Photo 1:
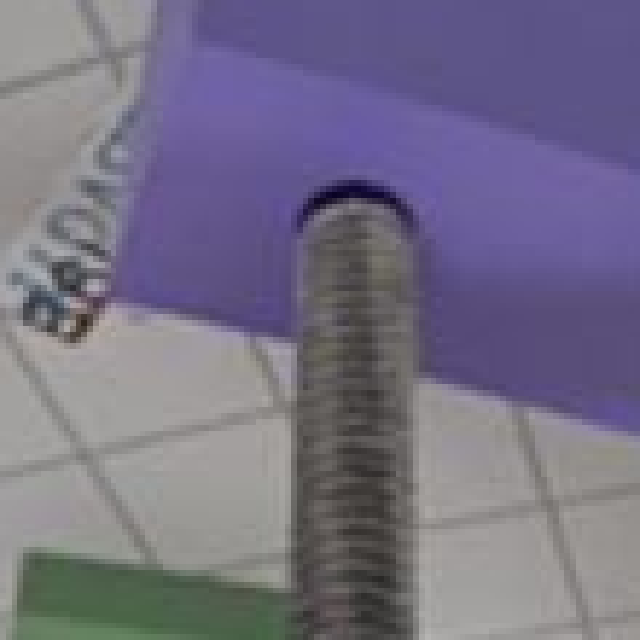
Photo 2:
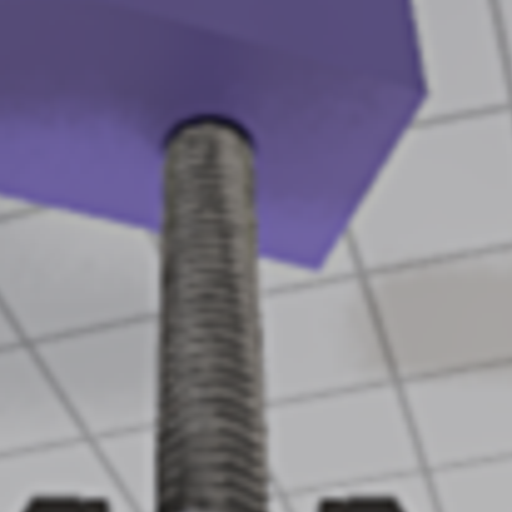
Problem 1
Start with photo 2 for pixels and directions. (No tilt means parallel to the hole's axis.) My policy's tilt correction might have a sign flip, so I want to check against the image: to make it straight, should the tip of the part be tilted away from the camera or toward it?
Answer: The tip should be tilted toward the camera.
